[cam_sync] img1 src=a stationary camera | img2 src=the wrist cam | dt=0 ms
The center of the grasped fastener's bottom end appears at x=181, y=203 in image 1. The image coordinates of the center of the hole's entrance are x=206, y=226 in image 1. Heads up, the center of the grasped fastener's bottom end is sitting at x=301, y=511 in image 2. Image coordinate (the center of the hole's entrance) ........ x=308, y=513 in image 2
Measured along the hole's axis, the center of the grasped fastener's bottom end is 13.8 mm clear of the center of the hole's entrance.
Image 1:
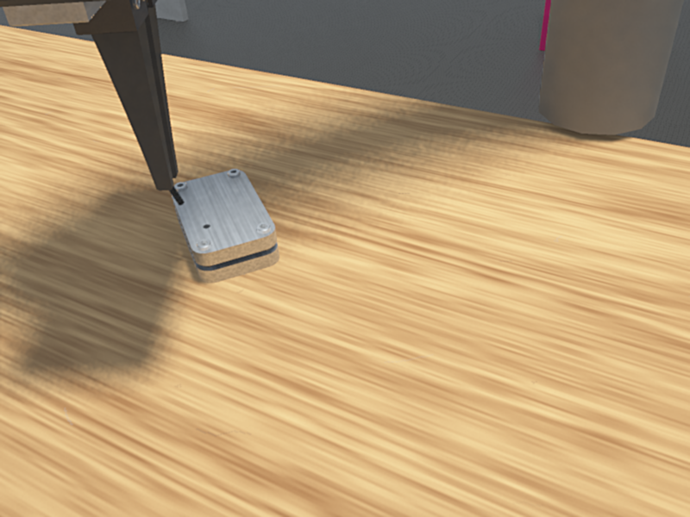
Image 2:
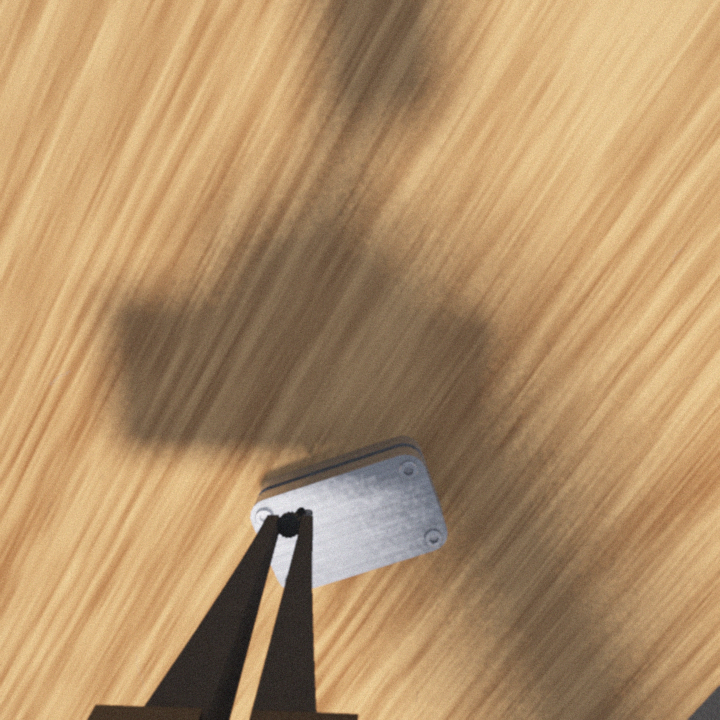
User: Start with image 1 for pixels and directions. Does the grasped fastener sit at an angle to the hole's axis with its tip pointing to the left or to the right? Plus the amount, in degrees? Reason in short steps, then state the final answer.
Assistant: Tip at x=181, y=203
10 mm back along its center line: x=170, y=186
If it were straight, that would be at x=176, y=184
The difference has a component of 6.8 px to the left
At about 2.36 px/mm, that's 6.8 / 2.36 = 2.9 mm
Its tail end leans asin(2.9 / 10) = 17° that way, so its tip points to the right
So: 17° right

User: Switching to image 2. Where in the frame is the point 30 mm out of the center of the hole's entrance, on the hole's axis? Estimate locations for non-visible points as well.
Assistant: x=297, y=565

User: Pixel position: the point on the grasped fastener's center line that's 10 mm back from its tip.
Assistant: x=294, y=519

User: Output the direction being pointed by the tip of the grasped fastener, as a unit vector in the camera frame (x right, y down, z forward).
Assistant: [0.10, 0.03, 0.99]

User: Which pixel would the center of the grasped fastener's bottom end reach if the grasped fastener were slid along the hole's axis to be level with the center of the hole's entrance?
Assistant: x=306, y=490

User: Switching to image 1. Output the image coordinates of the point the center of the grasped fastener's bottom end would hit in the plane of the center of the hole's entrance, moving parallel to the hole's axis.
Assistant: x=187, y=228
